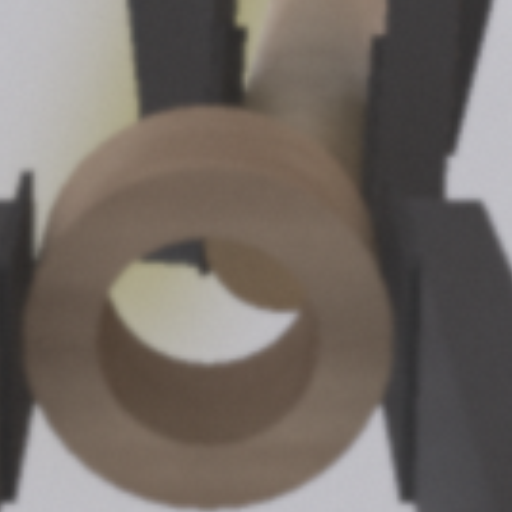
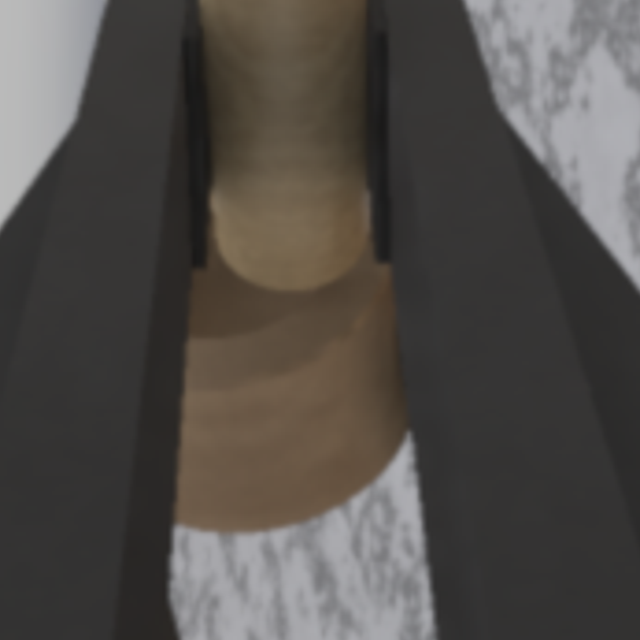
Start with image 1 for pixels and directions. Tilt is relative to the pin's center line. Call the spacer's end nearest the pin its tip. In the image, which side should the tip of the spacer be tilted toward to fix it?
Right

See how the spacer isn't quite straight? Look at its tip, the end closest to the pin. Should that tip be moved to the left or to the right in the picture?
Right

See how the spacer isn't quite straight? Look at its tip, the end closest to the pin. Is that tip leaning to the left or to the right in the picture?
Left

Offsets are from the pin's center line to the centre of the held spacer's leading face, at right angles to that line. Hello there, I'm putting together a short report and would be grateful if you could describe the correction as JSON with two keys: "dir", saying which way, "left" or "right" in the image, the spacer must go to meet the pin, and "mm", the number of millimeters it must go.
{"dir": "right", "mm": 3.7}

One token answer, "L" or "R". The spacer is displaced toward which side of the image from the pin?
L

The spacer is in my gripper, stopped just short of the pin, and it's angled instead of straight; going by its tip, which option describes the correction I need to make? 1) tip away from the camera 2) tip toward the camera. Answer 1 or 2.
2

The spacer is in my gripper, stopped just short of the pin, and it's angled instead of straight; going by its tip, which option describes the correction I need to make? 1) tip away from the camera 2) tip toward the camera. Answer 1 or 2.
2
